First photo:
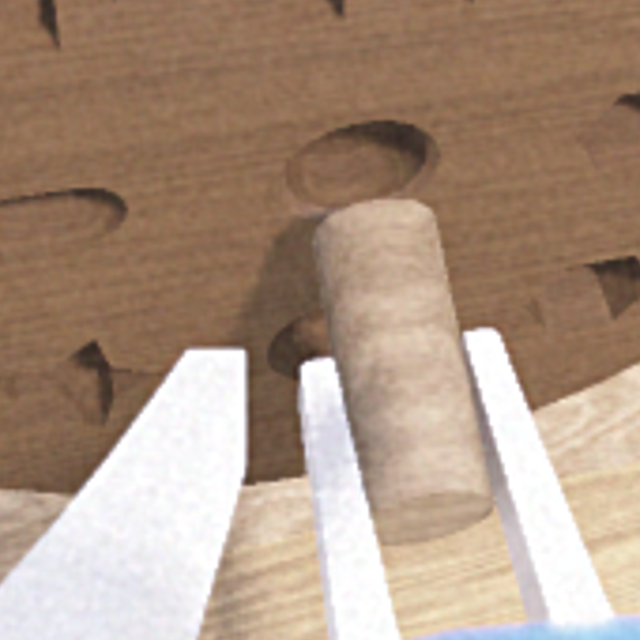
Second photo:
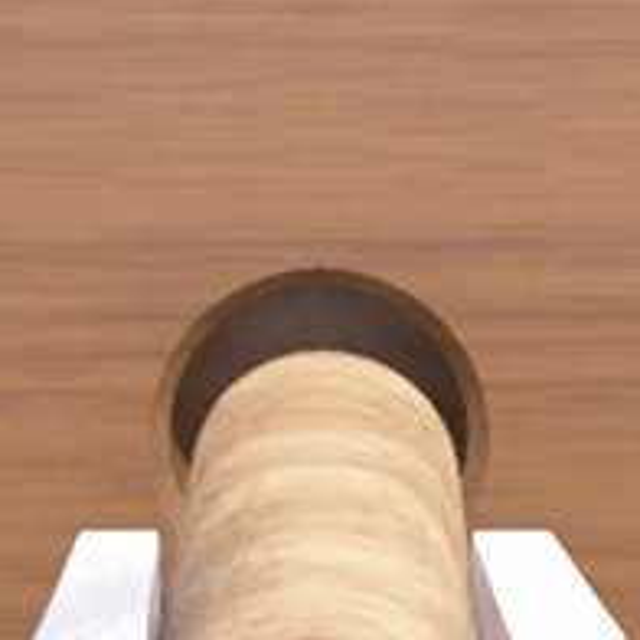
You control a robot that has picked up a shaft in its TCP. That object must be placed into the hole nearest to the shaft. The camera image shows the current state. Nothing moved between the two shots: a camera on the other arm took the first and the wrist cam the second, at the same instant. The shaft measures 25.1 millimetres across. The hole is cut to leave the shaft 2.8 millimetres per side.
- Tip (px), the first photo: (374, 230)
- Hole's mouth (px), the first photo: (359, 172)
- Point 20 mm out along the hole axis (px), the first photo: (381, 254)
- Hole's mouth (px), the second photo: (319, 439)
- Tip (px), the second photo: (324, 482)
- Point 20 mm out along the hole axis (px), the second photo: (328, 503)
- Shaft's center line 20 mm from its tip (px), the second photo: (321, 575)
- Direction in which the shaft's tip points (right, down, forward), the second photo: [0.06, -0.09, 0.99]
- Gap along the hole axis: 14.4 mm
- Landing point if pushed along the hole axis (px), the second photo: (317, 438)
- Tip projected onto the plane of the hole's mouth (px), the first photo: (359, 172)
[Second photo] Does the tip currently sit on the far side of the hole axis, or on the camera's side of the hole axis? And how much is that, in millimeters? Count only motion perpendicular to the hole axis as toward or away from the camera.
0.2 mm to the camera's side
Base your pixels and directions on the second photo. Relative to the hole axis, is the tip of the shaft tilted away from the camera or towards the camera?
Towards
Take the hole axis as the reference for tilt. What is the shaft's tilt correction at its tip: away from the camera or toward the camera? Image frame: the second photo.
The tip needs 4.4° away from the camera.
